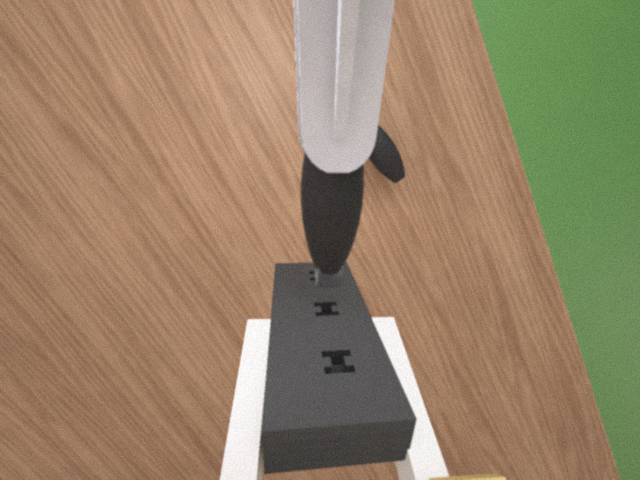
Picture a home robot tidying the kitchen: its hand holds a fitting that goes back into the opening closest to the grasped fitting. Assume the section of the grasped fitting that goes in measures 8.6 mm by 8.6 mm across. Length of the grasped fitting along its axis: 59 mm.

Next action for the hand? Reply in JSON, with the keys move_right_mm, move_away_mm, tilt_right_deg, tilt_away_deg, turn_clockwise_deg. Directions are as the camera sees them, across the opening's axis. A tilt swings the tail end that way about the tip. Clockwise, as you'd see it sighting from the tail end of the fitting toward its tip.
{"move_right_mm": 0.0, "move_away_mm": 0.0, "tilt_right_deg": 0, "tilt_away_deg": 0, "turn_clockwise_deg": 0}
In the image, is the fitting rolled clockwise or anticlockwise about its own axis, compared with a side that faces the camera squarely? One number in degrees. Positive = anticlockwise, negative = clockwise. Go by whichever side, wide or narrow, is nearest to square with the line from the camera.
8.8
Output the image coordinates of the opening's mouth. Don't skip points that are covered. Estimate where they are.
(326,308)
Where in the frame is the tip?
(327,282)
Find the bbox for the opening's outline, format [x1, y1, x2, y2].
[314, 301, 339, 316]
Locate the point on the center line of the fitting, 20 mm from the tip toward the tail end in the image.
(329,230)
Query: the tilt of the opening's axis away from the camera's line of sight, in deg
55.3 degrees
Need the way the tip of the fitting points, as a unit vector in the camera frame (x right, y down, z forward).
[-0.03, 0.92, 0.38]
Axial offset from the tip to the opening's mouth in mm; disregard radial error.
11.5 mm
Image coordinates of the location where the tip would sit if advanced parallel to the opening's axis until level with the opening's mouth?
(326,308)
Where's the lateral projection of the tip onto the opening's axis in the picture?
(327,282)
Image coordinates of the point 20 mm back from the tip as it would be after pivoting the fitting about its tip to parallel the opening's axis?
(329,230)
